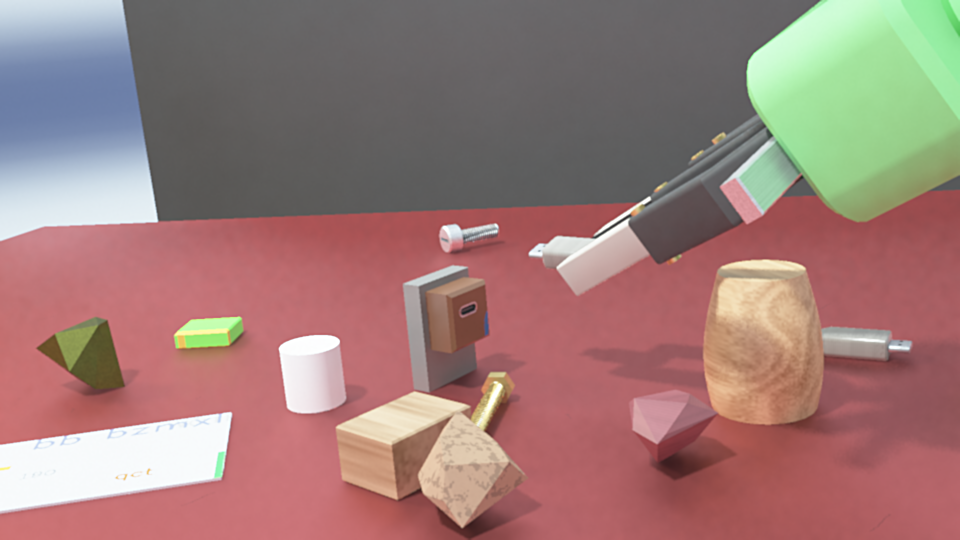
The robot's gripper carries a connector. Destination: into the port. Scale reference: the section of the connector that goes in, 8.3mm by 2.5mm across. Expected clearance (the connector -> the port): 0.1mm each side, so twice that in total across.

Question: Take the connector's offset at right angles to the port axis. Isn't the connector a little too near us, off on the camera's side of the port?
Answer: No
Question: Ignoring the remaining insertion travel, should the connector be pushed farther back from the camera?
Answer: No.
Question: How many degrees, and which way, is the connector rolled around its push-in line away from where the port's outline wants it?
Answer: 14° counterclockwise.
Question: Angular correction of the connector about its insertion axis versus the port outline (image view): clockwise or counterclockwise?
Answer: clockwise
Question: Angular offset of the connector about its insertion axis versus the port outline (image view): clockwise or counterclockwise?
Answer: counterclockwise
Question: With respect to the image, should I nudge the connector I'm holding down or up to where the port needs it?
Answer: down
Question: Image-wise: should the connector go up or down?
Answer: Down
